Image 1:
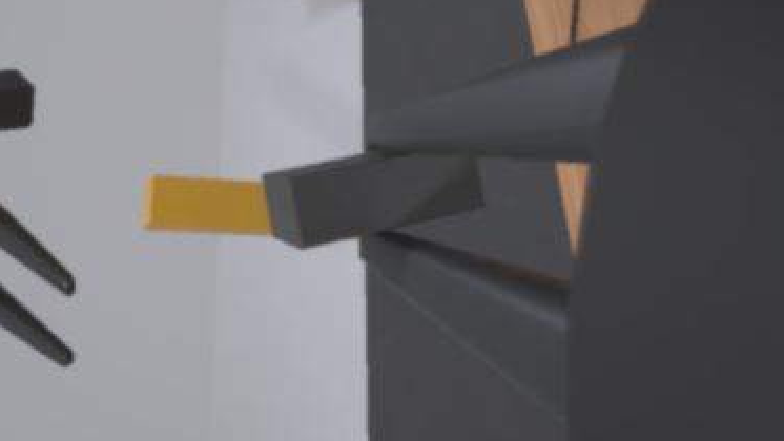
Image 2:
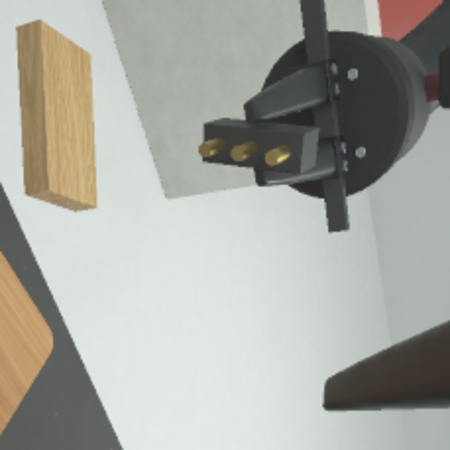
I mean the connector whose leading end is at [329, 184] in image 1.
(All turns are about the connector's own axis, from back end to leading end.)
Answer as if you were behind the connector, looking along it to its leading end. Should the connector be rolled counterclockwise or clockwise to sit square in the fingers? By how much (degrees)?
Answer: Clockwise, 15°
